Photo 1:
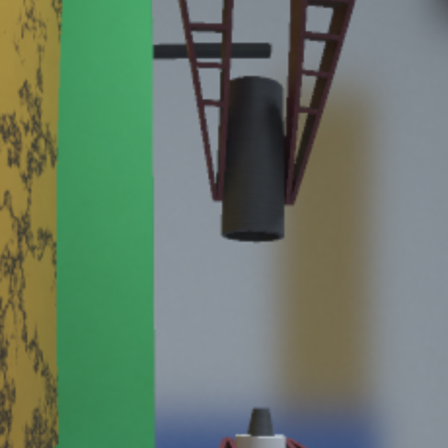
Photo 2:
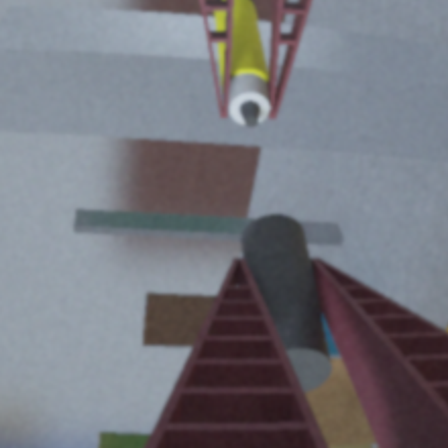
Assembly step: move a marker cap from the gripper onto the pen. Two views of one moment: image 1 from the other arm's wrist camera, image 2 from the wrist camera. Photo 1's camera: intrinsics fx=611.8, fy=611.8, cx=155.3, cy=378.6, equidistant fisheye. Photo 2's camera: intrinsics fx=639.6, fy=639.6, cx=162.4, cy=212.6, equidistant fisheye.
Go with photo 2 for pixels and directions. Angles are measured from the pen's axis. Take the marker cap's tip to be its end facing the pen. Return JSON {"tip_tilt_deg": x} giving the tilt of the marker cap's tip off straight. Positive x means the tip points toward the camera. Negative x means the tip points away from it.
{"tip_tilt_deg": -5.0}
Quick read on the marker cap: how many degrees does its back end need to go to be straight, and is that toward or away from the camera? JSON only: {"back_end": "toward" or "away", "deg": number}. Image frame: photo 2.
{"back_end": "away", "deg": 5.0}
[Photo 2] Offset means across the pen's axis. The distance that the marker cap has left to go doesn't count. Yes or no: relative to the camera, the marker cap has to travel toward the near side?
Yes
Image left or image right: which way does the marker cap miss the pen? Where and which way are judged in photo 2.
Image right
